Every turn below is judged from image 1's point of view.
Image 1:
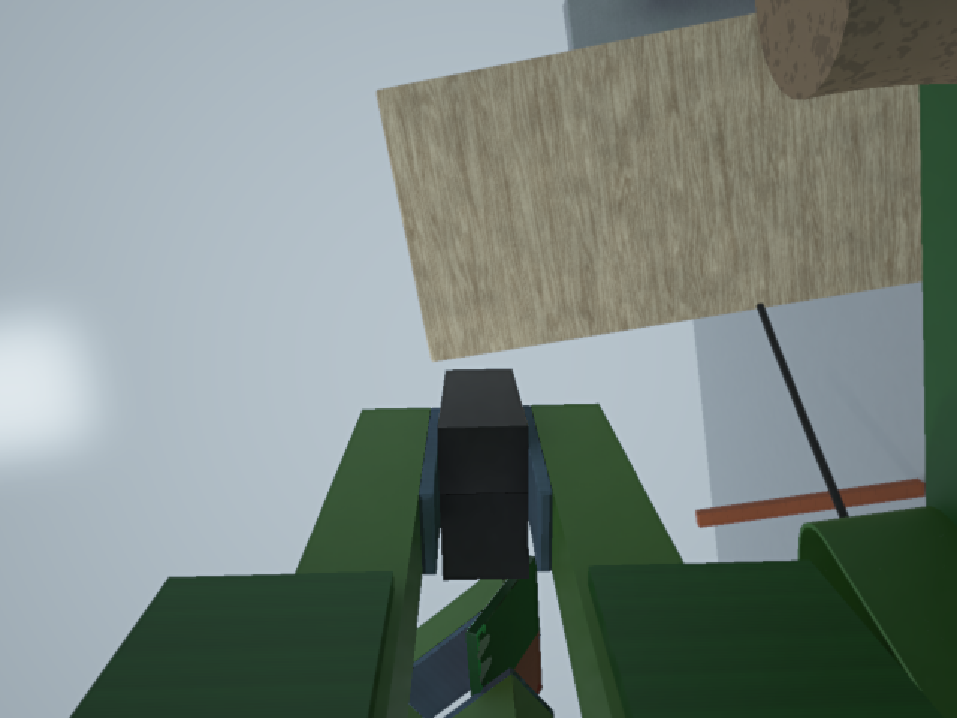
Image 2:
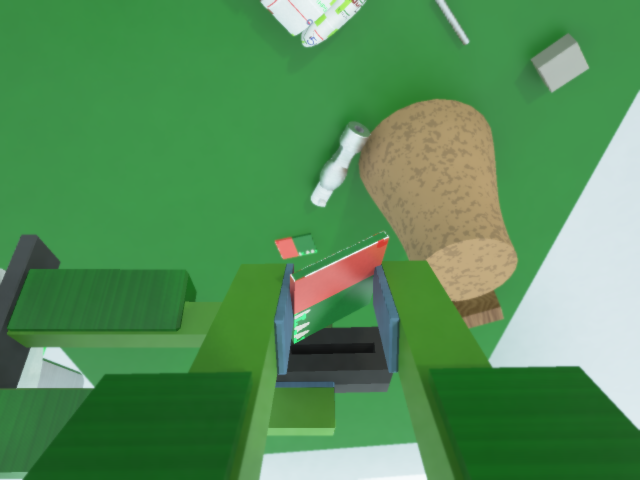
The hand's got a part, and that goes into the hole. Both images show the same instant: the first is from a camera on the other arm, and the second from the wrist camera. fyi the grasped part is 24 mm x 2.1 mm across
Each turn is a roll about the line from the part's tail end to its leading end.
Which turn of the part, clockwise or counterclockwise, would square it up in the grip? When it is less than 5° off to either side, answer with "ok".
counterclockwise
